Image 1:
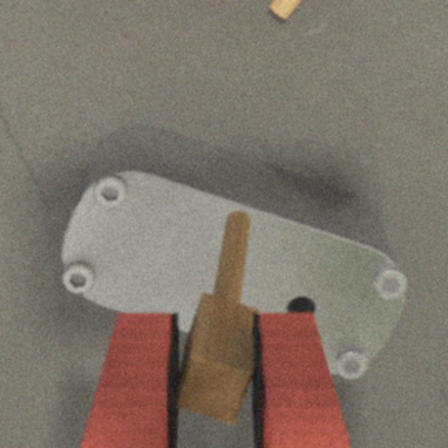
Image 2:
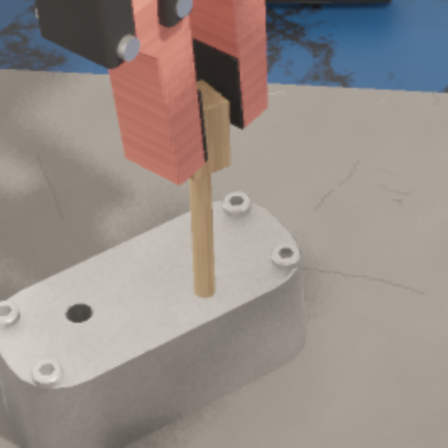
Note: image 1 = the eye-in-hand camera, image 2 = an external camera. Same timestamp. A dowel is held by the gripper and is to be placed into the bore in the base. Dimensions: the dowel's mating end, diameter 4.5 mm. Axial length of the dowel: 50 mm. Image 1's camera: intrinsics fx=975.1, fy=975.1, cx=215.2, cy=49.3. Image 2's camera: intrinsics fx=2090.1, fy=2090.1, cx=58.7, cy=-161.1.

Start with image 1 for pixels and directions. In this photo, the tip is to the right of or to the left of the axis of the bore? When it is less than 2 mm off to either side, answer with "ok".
left
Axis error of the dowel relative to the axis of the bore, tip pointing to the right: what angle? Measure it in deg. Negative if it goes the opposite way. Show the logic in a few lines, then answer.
Tip at (238, 221)
30 mm back along its center line: (224, 312)
If it were straight, that would be at (242, 313)
The difference has a component of 17.7 px to the left
At about 6.38 px/mm, that's 17.7 / 6.38 = 2.8 mm
Its tail end leans asin(2.8 / 30) = 5° that way, so its tip points to the right
Final answer: 5
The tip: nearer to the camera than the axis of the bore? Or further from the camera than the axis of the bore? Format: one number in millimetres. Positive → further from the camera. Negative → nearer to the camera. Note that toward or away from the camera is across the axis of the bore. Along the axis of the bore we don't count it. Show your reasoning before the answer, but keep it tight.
Image 1: tip at (238, 221), bore at (301, 309)
Image 2: tip at (204, 290), bore at (79, 312)
Let g be the gap along the axis, d the offset away from image 1's camera, and s the offset to the right in image 1
s ≈ -10.5 mm
In image 1 it looks -17.1 mm out along the axis: 0.55 g + 0.83 d + 0.04 s = -17.1
In image 2 it looks 26.6 mm across the axis (right is positive): -0.73 d - 0.68 s = 26.6
Solving: g = 9.9 mm, d = -26.7 mm
Final answer: -26.7
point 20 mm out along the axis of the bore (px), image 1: (310, 371)
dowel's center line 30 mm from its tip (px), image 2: (200, 175)
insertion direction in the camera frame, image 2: [0.13, 0.84, 0.53]
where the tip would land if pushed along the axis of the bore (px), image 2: (209, 324)
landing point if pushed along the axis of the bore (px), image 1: (237, 197)
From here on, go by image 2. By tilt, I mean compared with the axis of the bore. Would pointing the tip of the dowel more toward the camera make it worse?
Yes
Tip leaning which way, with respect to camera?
Toward the camera.
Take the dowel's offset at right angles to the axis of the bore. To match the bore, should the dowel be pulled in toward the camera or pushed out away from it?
Pushed out
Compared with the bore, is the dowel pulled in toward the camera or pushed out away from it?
Pulled in
